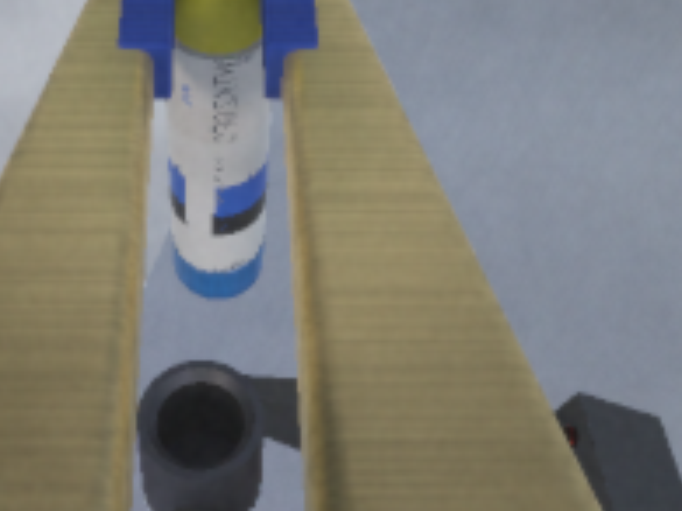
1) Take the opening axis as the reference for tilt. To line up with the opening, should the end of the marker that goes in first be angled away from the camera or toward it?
toward
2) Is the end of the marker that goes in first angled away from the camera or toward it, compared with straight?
away
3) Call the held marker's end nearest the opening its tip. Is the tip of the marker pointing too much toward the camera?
No
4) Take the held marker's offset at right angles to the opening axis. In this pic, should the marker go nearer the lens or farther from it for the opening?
Nearer
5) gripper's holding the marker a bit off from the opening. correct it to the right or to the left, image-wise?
to the left
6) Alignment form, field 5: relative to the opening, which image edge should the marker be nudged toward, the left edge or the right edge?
Left edge
